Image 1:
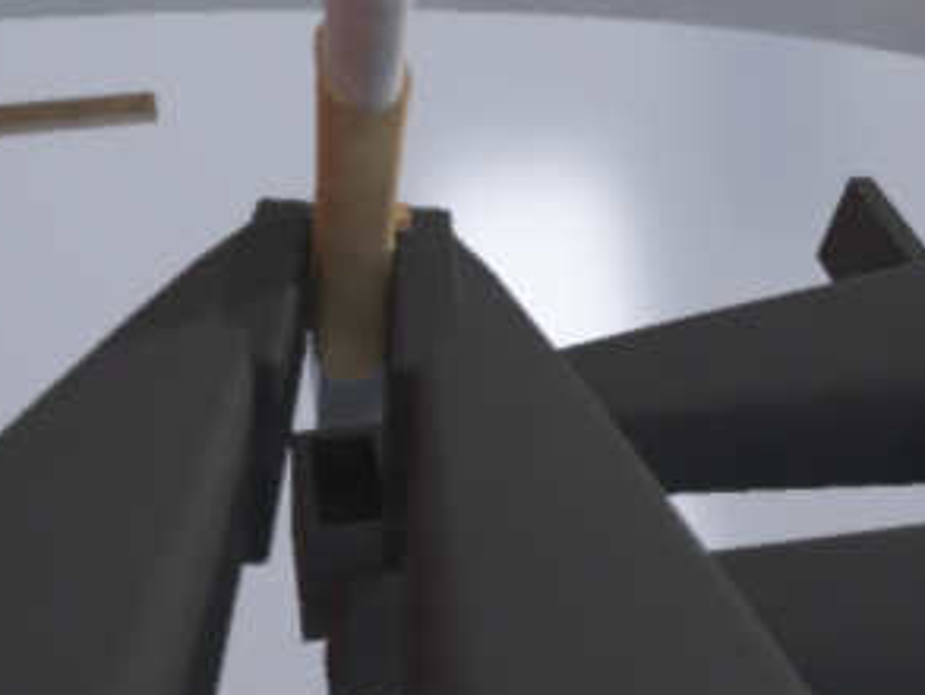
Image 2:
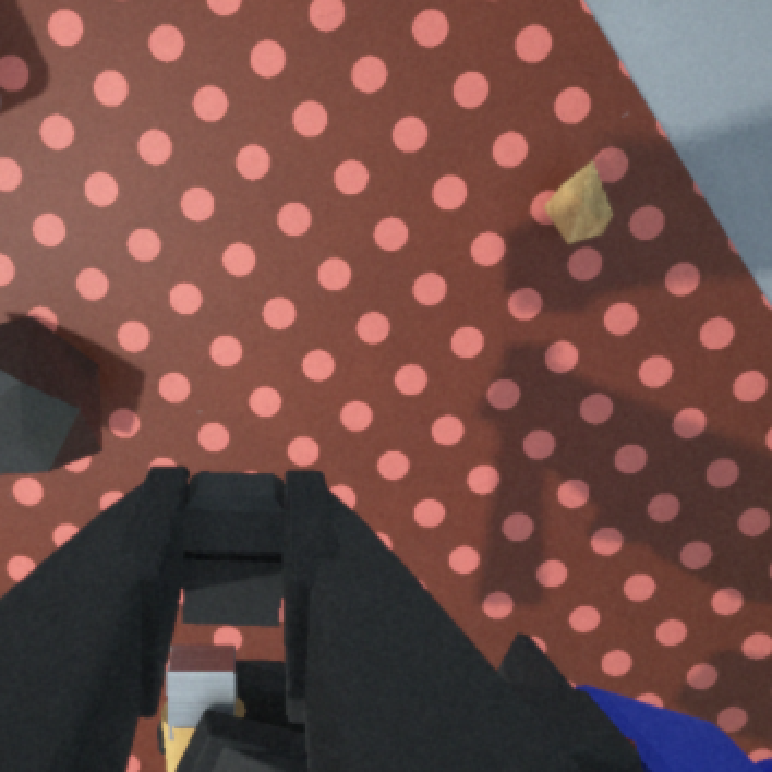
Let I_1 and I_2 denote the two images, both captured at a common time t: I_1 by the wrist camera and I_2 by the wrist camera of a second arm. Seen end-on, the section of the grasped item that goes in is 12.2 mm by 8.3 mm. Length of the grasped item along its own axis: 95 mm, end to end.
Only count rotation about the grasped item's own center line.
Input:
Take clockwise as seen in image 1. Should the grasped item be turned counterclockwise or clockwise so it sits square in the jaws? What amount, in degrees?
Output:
clockwise, 11 degrees
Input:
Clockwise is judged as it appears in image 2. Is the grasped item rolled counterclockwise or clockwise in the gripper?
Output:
clockwise
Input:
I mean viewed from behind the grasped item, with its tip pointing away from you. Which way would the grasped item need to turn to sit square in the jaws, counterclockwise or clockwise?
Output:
clockwise
